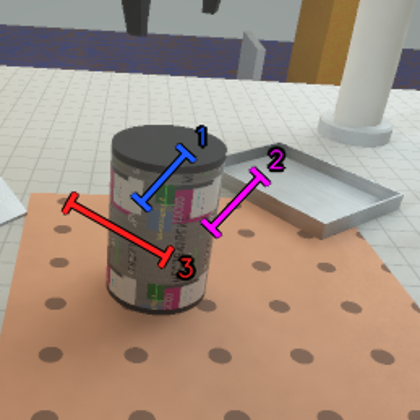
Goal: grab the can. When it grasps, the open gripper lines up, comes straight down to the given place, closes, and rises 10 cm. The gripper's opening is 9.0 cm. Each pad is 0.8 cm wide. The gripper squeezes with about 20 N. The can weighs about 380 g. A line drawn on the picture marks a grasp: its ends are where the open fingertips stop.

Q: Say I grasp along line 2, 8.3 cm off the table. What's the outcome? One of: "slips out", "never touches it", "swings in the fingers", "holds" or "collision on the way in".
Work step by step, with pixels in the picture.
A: Open fingertips: (211, 228) and (260, 176)
Way in: clear.
Between the pads: nothing. They close 0.9 cm to the side of it.
Answer: never touches it
